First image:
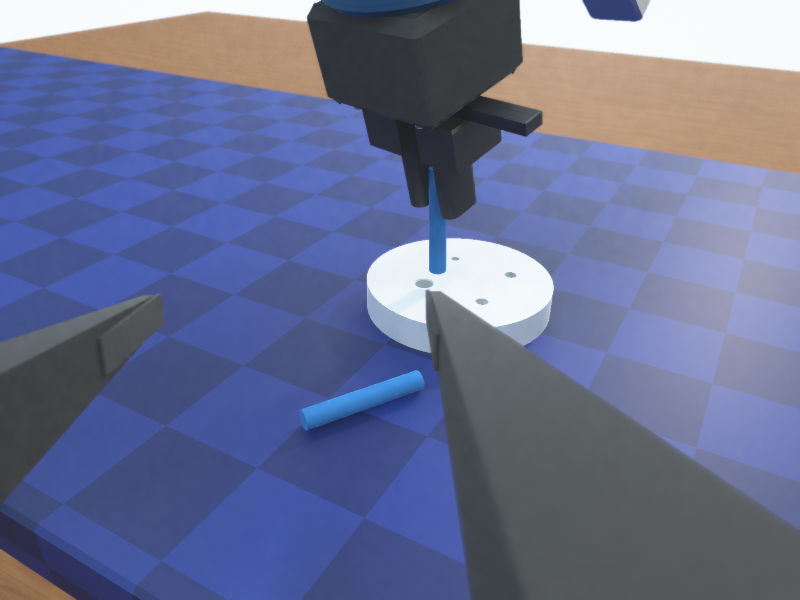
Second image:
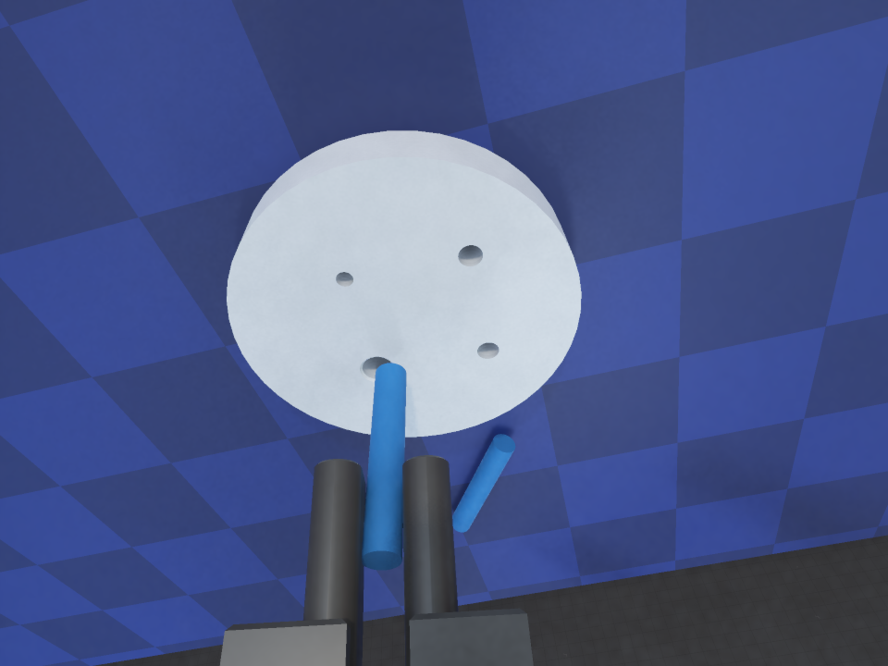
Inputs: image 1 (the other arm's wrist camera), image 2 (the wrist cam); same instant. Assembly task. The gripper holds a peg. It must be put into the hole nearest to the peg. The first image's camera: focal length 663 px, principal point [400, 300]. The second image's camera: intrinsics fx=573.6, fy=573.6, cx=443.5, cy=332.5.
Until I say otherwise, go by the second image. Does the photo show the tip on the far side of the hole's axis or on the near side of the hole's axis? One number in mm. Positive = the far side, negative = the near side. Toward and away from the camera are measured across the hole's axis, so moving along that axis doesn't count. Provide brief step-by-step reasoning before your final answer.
The second image: tip at [391, 373], hole at [377, 369]
The first image: tip at [437, 270], hole at [424, 283]
Let g be the gap along the axis, d the offset away from the second image's camera, and s the offset to the right in the second image
s ≈ 3.7 mm
In the second image it looks 0.9 mm out along the axis: 0.69 g + 0.72 d - 0.01 s = 0.9
In the first image it looks 6.4 mm out along the axis: 0.87 g - 0.33 d - 0.35 s = 6.4
Solving: g = 6.8 mm, d = -5.3 mm
Final answer: -5.3
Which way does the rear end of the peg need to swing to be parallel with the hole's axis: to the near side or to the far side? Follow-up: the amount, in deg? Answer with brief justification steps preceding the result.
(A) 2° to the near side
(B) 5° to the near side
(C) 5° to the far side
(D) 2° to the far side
If it were straight, the peg would be seen about 44° from end-on
It's seen about 46° from end-on
Its rear end leans 46 - 44 = 2° to the far side, so its tip points to the near side
Final answer: A
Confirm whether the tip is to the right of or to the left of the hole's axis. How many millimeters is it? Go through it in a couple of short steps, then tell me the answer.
Tip at [391, 373], hole at [377, 369]
Gap along the axis ≈ 6.8 mm
Pushed straight in, it lands at [391, 356]
Its miss has a component of 13.3 px right
Scale that way ≈ 3.64 px/mm
Offset = 13.3 / 3.64 = 3.7 mm
Final answer: right, 3.7 mm
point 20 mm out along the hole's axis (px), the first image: [425, 245]
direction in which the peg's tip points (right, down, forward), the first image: [0.03, 0.85, 0.52]
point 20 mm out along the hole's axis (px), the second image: [374, 424]
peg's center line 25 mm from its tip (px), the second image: [387, 451]
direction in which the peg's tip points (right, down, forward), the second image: [-0.03, -0.67, 0.74]
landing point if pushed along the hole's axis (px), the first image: [437, 282]
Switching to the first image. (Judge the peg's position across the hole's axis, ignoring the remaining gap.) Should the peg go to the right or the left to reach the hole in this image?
The left
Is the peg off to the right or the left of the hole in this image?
The right
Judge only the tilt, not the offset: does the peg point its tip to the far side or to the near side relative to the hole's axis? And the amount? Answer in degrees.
far side, 1°
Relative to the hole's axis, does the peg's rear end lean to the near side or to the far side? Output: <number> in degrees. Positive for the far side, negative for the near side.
-1
